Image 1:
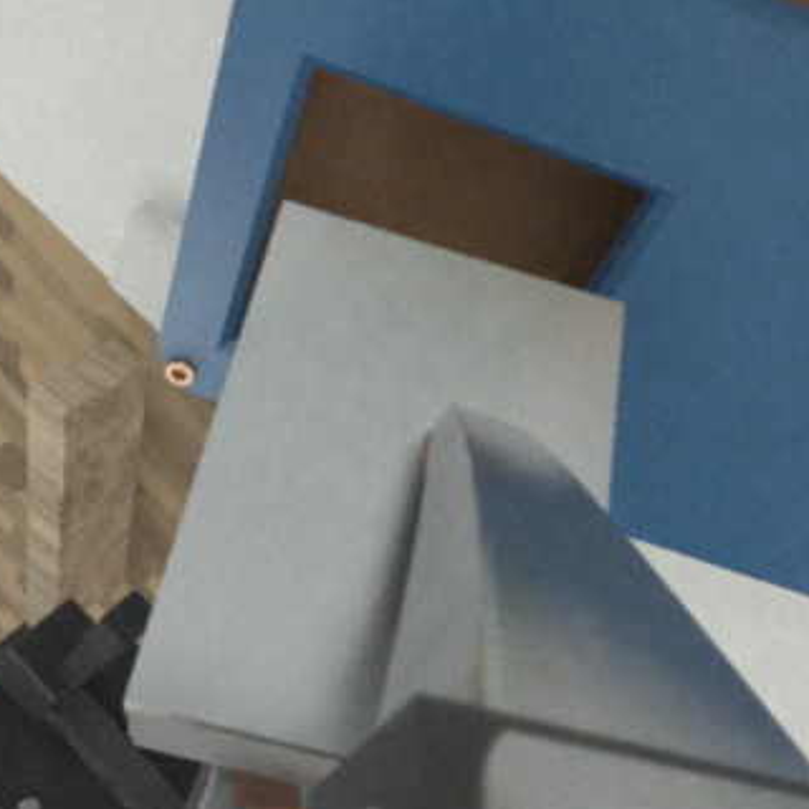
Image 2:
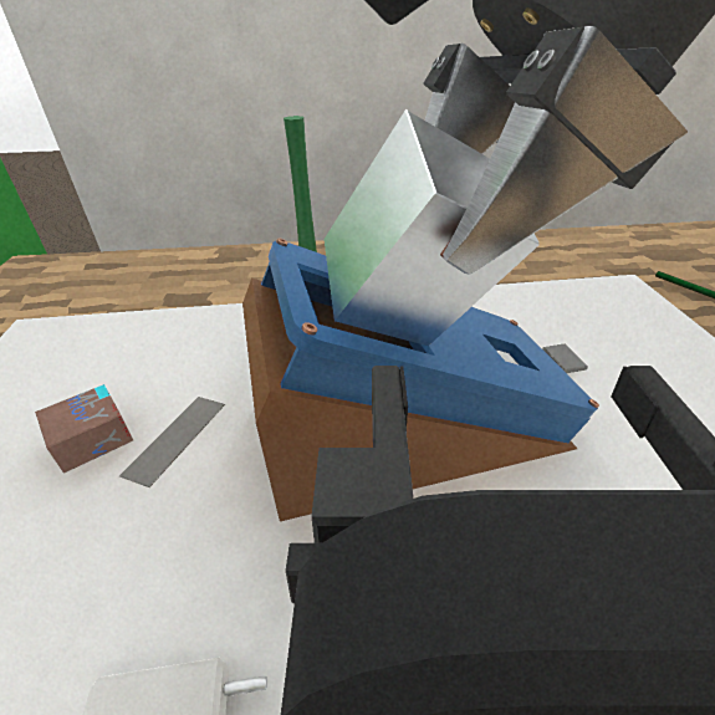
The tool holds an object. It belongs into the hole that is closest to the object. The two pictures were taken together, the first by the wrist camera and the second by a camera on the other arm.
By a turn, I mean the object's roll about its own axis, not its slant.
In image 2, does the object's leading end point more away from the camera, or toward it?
away
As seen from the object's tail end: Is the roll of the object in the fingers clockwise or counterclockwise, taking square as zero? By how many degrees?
counterclockwise, 11°
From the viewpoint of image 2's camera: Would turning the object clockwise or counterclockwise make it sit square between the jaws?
clockwise
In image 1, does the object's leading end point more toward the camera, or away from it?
away
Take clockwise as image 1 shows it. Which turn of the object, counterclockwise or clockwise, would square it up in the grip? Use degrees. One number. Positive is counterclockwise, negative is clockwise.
-11
